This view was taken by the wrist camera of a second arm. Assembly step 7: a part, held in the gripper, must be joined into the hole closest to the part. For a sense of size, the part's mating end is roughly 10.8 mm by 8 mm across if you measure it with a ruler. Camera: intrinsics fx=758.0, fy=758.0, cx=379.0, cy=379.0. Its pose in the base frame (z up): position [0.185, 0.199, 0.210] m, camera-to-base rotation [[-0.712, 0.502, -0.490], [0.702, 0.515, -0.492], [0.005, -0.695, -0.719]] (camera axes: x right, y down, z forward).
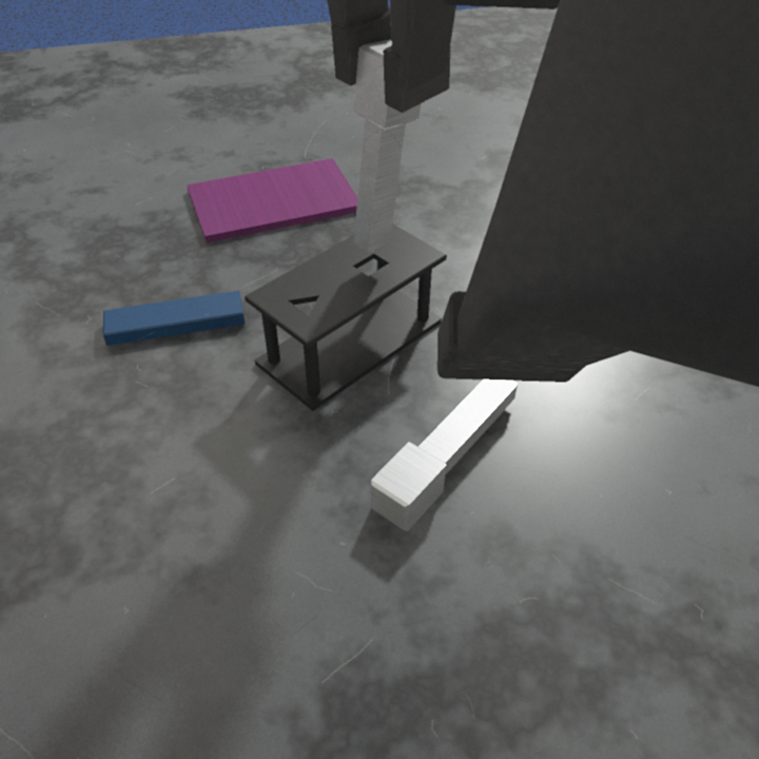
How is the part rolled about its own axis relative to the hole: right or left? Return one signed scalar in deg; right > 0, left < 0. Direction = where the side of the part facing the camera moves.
-3
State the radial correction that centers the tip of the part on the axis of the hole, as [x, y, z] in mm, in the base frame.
[0.1, -0.1, 0.0]
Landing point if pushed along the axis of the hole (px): x=371, y=264
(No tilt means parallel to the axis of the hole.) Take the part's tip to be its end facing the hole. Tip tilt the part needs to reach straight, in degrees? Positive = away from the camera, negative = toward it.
+3°
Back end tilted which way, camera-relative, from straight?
Away from the camera.
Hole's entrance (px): x=371, y=264
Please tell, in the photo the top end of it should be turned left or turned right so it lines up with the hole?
left
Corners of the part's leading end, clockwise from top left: x=355, y=244, x=374, y=236, x=387, y=245, x=367, y=253
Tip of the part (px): x=371, y=244
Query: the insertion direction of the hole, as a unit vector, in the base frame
[0.00, 0.00, -1.00]
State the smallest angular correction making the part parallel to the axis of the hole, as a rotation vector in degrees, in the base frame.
[2, 7, 0]
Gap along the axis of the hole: 8.9 mm
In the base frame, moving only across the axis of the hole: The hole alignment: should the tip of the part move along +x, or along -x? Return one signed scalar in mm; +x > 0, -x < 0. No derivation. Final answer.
0.1
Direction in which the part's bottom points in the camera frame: [-0.10, 0.73, 0.67]
